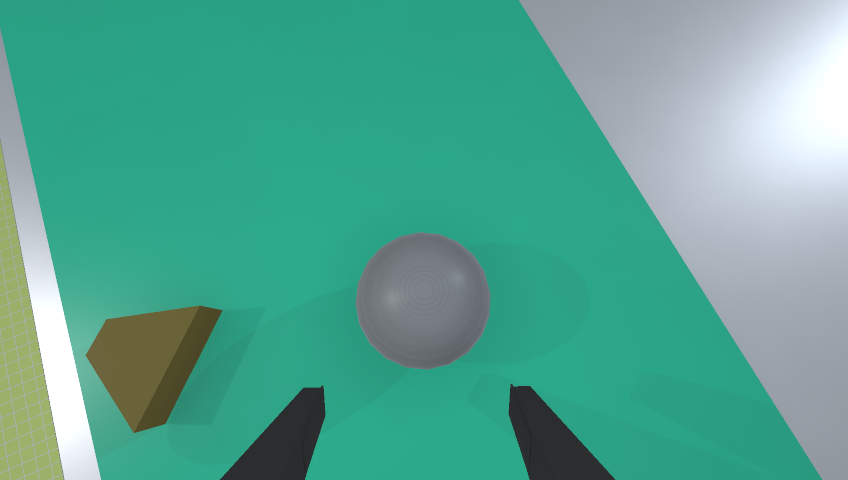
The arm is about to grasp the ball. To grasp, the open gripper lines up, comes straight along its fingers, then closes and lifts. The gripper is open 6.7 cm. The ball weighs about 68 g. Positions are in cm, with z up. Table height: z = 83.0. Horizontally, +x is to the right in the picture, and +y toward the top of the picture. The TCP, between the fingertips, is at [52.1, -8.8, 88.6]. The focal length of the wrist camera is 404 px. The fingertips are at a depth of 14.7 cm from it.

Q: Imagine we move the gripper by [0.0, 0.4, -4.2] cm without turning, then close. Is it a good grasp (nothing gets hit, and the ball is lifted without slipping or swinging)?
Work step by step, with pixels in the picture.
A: Open fingertips: [344, 380] and [488, 379]
Their height above the table: 1.5 cm
Way in: clear.
Between the pads: nothing. They close 0.2 cm to the side of it.
Answer: No.
